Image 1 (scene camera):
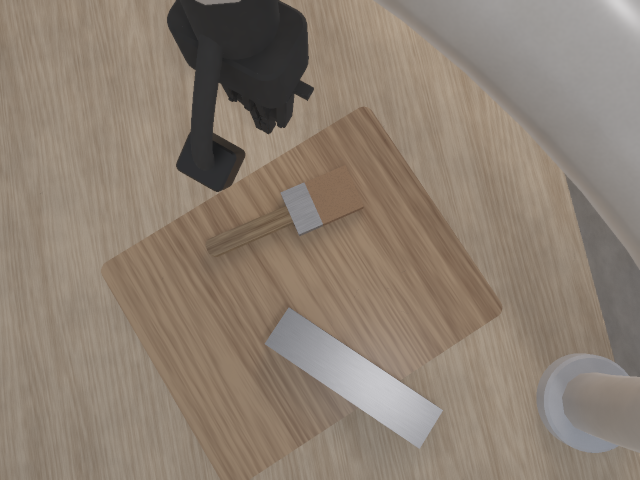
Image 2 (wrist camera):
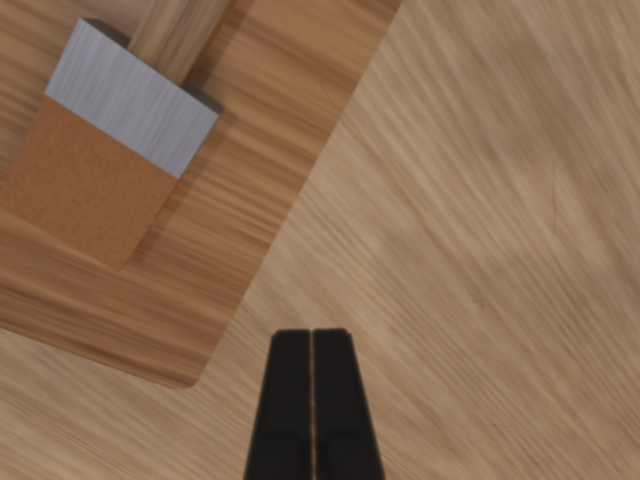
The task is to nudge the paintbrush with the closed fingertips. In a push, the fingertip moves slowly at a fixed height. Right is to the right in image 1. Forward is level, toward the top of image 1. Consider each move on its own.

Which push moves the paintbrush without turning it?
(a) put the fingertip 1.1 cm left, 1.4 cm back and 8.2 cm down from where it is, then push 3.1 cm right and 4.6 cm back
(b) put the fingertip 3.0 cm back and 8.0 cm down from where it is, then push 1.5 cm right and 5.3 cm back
(a)

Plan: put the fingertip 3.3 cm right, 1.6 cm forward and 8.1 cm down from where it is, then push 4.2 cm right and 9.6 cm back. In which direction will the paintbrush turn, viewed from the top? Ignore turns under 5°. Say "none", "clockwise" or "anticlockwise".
clockwise

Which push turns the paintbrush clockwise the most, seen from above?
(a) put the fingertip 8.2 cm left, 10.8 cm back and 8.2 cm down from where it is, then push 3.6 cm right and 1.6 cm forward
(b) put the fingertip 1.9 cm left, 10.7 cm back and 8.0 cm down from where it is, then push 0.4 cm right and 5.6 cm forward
(b)

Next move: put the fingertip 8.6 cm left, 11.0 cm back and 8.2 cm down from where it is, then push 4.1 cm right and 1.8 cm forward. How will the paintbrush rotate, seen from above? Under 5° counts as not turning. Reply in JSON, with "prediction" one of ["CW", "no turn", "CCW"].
{"prediction": "no turn"}

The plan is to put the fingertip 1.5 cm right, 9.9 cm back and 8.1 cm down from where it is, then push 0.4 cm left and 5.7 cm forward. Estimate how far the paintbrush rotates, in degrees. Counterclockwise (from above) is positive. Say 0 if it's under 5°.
-29

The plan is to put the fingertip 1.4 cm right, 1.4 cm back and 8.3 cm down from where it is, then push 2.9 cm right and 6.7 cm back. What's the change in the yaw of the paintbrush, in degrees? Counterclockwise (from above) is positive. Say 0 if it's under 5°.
-35

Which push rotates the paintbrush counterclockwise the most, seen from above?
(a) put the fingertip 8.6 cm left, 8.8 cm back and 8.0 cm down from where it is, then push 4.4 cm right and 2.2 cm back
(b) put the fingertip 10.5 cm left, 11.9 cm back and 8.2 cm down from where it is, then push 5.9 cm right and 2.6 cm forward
(a)

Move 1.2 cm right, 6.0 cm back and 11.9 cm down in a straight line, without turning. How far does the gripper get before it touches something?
About 8.5 cm

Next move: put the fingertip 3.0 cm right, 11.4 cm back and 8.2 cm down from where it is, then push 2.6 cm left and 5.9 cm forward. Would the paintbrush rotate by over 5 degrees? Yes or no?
Yes

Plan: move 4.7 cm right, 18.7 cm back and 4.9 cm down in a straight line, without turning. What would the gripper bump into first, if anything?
Nothing

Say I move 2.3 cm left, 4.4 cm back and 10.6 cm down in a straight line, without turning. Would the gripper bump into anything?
Yes
